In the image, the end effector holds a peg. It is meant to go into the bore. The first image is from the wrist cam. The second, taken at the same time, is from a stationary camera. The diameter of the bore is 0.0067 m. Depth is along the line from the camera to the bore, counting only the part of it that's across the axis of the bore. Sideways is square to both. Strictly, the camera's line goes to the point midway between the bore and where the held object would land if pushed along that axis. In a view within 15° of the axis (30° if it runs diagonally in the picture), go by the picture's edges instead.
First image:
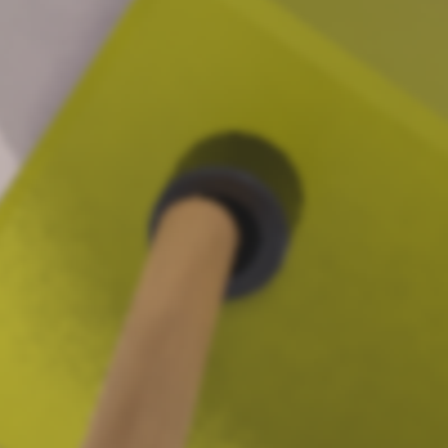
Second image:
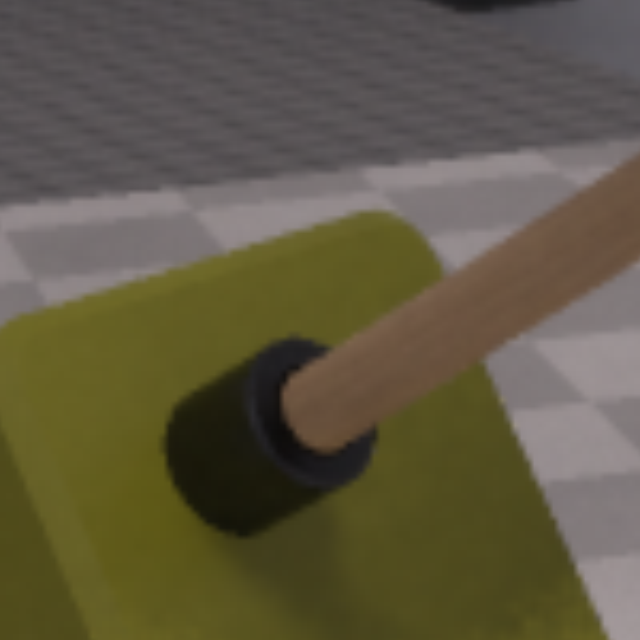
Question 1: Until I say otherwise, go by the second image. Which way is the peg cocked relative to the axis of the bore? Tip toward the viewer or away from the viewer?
Toward
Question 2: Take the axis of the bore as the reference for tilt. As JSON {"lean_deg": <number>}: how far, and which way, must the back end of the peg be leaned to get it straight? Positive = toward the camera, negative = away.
{"lean_deg": 3.2}
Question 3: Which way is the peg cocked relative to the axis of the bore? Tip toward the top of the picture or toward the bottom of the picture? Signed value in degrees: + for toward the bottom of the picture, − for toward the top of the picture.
1.2
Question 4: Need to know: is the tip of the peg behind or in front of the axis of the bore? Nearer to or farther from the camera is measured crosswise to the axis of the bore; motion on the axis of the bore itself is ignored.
In front
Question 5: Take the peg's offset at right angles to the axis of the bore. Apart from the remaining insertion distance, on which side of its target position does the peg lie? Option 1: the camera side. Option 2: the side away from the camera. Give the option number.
1
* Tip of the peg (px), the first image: [197, 235]
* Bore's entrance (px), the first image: [217, 236]
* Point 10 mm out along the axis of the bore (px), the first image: [196, 282]
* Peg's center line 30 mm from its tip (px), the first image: [148, 395]
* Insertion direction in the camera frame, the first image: [0.20, -0.29, 0.93]
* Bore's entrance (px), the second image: [315, 410]
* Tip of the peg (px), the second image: [314, 412]
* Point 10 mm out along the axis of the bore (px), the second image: [403, 358]
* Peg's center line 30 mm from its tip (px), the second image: [605, 228]
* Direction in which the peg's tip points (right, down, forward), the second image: [-0.62, 0.46, 0.64]
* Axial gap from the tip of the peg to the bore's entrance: 1.3 mm
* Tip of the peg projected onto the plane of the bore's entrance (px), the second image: [302, 419]
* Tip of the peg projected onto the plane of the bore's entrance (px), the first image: [200, 229]
